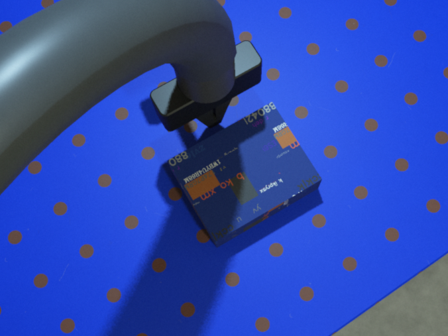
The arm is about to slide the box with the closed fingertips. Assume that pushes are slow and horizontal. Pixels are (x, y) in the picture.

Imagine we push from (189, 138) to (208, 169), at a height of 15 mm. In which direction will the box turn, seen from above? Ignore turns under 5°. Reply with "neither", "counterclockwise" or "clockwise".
counterclockwise
